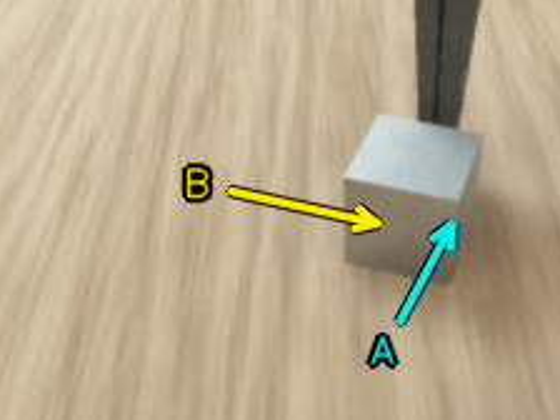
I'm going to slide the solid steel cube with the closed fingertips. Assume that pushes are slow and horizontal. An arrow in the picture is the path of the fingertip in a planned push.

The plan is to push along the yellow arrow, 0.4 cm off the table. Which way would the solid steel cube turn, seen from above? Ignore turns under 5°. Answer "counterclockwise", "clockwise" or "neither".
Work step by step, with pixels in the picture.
The push goes from (231, 191) to (376, 223).
In the picture, it goes mostly right.
The center of mass is at (413, 198). Projected to the push's height, it's at (411, 230).
The push's line passes through the center of mass.
Pushing right, through the center of mass, slides it with almost no turn.
Answer: neither
